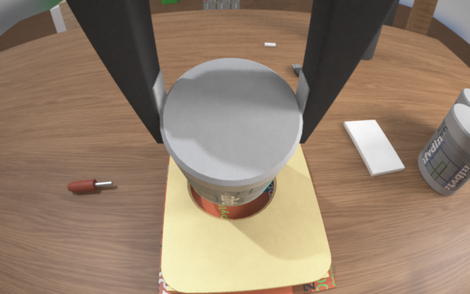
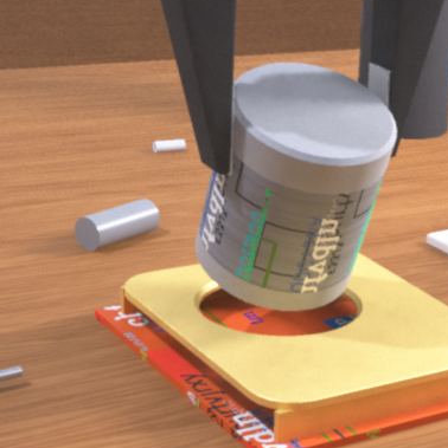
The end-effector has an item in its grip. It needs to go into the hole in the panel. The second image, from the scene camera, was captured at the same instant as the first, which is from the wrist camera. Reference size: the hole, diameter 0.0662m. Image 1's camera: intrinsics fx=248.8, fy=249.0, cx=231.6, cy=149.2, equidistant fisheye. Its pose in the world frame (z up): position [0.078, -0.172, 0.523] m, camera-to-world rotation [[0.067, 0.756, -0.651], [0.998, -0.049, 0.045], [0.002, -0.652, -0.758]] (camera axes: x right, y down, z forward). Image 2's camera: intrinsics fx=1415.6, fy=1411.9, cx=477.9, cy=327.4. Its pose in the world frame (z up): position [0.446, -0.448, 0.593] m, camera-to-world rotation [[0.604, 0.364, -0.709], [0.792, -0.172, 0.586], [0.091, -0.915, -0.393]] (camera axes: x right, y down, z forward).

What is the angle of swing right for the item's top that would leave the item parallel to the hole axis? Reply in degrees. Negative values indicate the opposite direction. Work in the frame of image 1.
-1
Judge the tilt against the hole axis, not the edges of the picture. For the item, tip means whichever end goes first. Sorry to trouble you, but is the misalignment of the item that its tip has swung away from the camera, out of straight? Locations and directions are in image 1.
Yes
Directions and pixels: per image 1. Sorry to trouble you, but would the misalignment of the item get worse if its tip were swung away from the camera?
Yes
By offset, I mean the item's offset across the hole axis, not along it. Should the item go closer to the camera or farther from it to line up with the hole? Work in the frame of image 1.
Closer
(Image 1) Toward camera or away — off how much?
3.7 mm away from the camera.
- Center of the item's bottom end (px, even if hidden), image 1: (229, 162)
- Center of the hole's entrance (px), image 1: (231, 179)
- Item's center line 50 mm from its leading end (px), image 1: (230, 135)
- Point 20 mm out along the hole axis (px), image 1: (232, 164)
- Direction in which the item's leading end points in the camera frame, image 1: [-0.02, 0.33, 0.94]
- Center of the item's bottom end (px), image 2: (273, 260)
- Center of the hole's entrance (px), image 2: (279, 302)
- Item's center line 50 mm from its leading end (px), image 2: (299, 165)
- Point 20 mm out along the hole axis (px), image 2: (280, 257)
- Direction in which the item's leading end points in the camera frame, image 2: [-0.30, 0.72, 0.63]
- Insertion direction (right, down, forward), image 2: [-0.09, 0.92, 0.39]
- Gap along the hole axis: 17.6 mm
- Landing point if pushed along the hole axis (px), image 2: (271, 299)
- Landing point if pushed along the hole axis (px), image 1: (229, 175)
